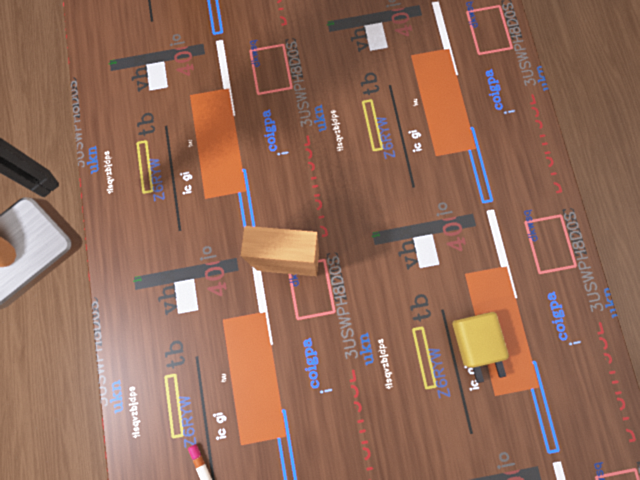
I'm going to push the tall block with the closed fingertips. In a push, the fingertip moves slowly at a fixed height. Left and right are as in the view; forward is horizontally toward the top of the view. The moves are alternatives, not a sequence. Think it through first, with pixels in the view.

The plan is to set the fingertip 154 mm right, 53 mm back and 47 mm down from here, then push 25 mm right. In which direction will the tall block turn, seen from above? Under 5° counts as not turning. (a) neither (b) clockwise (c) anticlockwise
Center of mass: (284, 253)
Path: (231, 252) to (257, 252)
Looking along the push, its line passes 1 mm left of the center of mass.
That leaves almost no lever to turn it.
Answer: a

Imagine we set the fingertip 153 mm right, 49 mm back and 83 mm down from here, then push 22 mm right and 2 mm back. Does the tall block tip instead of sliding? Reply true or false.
Center of mass: (284, 253)
Path: (237, 254) to (259, 256)
The push is 12 mm up, and the edge of the base is 31 mm past the center of mass.
Tipping takes table friction over about 2.6, and most tables have less.
Answer: false
